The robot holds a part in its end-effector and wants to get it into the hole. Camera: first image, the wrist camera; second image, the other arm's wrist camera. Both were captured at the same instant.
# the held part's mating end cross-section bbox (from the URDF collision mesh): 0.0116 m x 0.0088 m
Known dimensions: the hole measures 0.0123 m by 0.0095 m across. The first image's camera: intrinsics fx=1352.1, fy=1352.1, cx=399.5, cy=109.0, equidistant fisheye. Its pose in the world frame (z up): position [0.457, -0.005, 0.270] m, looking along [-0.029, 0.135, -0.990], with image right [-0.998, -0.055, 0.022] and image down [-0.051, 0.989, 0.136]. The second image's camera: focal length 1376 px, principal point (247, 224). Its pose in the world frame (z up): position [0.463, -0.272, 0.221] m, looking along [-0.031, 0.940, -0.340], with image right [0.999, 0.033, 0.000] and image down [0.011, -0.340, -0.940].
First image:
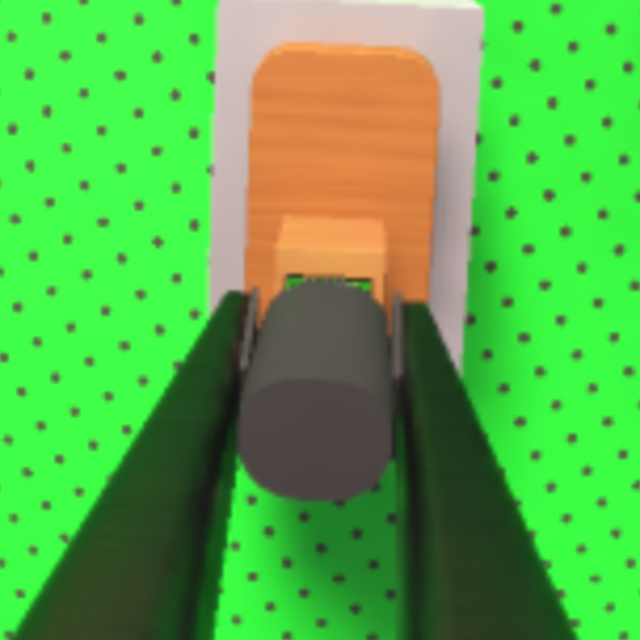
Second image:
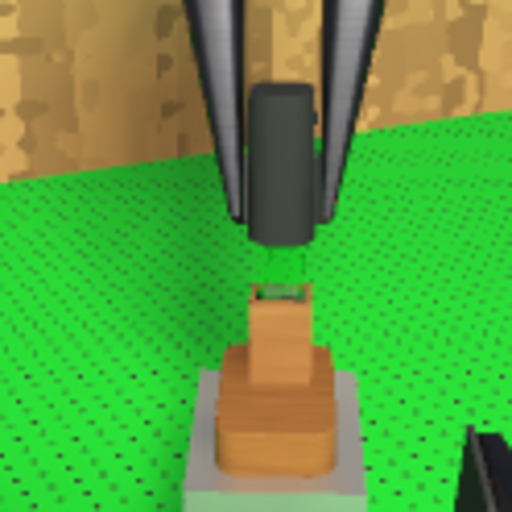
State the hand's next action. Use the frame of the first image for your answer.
It's lined up and straight, so guide it straight in.
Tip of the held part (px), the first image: (328, 302)
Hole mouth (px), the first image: (328, 301)
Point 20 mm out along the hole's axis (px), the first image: (323, 344)
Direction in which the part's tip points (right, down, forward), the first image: [-0.02, -0.13, 0.99]
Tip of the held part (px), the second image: (280, 294)
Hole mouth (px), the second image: (281, 294)
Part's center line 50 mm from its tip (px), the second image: (282, 99)
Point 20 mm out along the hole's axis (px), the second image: (281, 219)
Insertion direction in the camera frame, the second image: [0.00, 0.94, 0.34]
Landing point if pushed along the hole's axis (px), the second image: (280, 294)
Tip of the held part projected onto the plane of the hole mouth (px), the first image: (328, 302)
